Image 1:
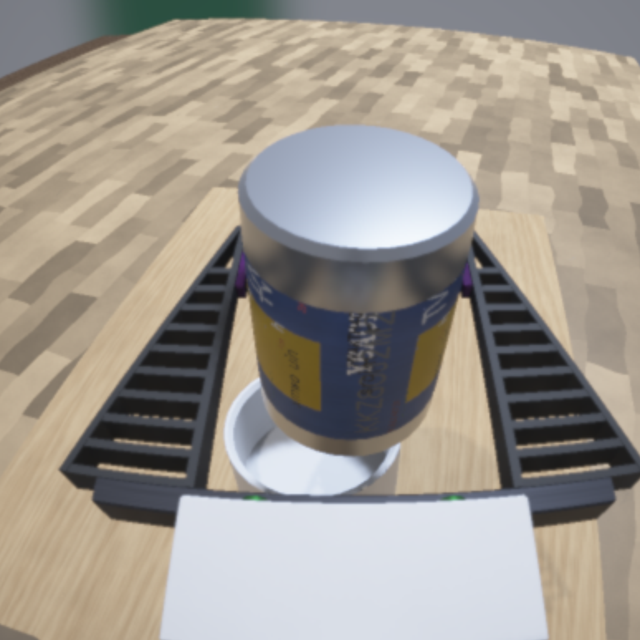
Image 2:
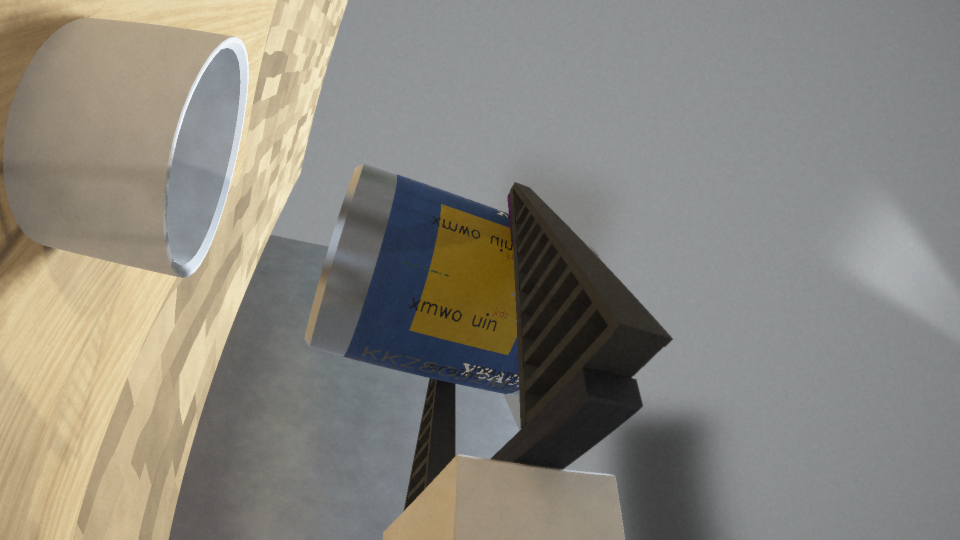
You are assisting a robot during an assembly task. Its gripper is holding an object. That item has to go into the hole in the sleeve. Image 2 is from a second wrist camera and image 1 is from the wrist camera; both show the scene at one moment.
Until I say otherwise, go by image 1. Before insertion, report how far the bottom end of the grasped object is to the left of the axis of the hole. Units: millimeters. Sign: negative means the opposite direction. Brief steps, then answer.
Leading end at (347, 384), hole at (312, 425)
Gap along the axis ≈ 42.2 mm
Pushed straight in, it lands at (348, 455)
Its miss has a component of 34.0 px to the right
Scale that way ≈ 2.51 px/mm
Offset = 34.0 / 2.51 = 13.5 mm
Answer: -13.5

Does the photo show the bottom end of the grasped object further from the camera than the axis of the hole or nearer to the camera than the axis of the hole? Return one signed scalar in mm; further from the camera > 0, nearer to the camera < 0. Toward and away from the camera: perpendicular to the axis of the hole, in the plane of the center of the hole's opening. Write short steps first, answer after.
Image 1: leading end at (347, 384), hole at (312, 425)
Image 2: leading end at (328, 252), hole at (211, 157)
Let g be the gap along the axis, d the offset away from image 1's camera, and s the offset to the right in image 1
s ≈ 13.5 mm
In image 1 it looks 12.5 mm out along the axis: 0.61 g + 0.79 d - 0.04 s = 12.5
In image 2 it looks 39.6 mm out along the axis: 0.96 g + 0.21 d + 0.17 s = 39.6
Solving: g = 42.4 mm, d = -16.2 mm
Answer: -16.2

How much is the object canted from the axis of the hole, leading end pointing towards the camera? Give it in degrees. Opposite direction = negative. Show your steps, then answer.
Leading end at (347, 384)
50 mm back along its center line: (353, 273)
If it were straight, that would be at (345, 262)
The difference has a component of 10.5 px nearer to the camera
At about 2.19 px/mm, that's 10.5 / 2.19 = 4.8 mm
Its back end leans asin(4.8 / 50) = 6° that way, so its leading end points further from the camera
Answer: -6

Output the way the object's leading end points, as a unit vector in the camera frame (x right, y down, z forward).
[-0.04, 0.78, 0.62]

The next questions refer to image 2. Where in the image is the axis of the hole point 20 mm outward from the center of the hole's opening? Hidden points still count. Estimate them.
(272, 170)

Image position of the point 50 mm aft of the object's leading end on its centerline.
(480, 298)

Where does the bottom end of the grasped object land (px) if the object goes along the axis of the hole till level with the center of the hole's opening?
(195, 225)

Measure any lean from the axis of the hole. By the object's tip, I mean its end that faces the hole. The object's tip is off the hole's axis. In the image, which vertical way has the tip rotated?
Up
